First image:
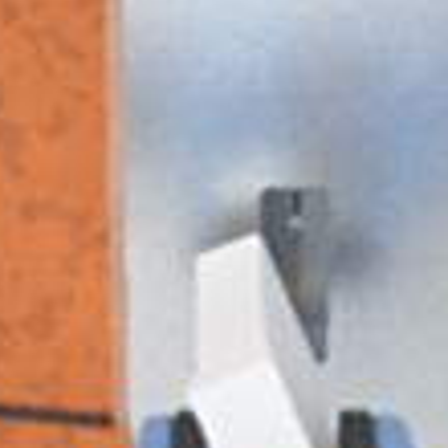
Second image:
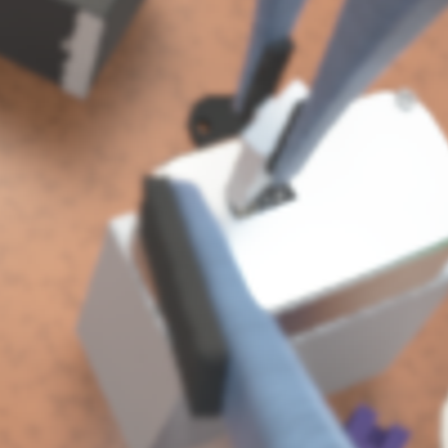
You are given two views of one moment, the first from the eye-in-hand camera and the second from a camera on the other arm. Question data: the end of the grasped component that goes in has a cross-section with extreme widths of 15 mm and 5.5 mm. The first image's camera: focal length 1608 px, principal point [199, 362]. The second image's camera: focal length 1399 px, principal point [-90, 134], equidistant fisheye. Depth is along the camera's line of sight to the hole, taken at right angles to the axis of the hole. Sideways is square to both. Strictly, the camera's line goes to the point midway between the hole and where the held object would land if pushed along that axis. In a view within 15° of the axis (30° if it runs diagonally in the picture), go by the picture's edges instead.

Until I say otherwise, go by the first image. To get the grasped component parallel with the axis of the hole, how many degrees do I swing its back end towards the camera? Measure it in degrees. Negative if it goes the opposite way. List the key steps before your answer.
Tip at [261, 322]
20 mm back along its center line: [271, 436]
If it were straight, that would be at [253, 415]
The difference has a component of 20.0 px away from the camera
At about 12.94 px/mm, that's 20.0 / 12.94 = 1.5 mm
Its back end leans asin(1.5 / 20) = 4° that way, so its tip points towards the camera
Answer: 4
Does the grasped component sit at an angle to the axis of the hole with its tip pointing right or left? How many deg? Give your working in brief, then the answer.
Tip at [261, 322]
20 mm back along its center line: [271, 436]
If it were straight, that would be at [253, 415]
The difference has a component of 19.9 px right
At about 14.07 px/mm, that's 19.9 / 14.07 = 1.4 mm
Its back end leans asin(1.4 / 20) = 4° that way, so its tip points left
Answer: left, 4°
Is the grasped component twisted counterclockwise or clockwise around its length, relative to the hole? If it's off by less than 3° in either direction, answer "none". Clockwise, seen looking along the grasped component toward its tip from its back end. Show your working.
Across its tip, its midline runs from [231, 333] to [292, 310]
Matched to the hole, that would run from [228, 322] to [295, 322]
So it's rolled about 23° counterclockwise
Answer: counterclockwise
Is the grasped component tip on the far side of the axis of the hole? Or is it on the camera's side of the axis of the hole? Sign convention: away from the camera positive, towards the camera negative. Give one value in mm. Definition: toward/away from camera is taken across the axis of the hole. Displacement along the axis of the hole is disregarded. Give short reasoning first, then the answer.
The first image: tip at [261, 322], hole at [294, 277]
The second image: tip at [254, 179], hole at [262, 199]
Let g be the gap along the axis, d the offset away from the first image's camera, and s the offset to the right in the first image
s ≈ -2.5 mm
In the first image it looks 3.8 mm out along the axis: 0.31 g + 0.95 d + 0.03 s = 3.8
In the second image it looks 2.9 mm out along the axis: 0.55 g - 0.62 d - 0.56 s = 2.9
Solving: g = 5.4 mm, d = 2.3 mm
Answer: 2.3
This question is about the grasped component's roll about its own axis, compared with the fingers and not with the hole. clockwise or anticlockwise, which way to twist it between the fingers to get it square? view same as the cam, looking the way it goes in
clockwise
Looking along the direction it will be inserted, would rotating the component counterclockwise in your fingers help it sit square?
No
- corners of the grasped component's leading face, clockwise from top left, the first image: [195, 256], [258, 231], [325, 385], [264, 408]
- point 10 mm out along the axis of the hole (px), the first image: [292, 316]
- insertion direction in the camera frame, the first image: [0.07, -0.36, 0.93]
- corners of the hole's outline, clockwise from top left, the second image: [223, 198], [288, 176], [301, 200], [236, 223]
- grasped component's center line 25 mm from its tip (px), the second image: [280, 121]
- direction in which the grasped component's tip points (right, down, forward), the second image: [0.02, 0.45, 0.89]
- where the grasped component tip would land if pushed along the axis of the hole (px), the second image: [247, 192]
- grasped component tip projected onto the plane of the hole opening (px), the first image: [263, 301]
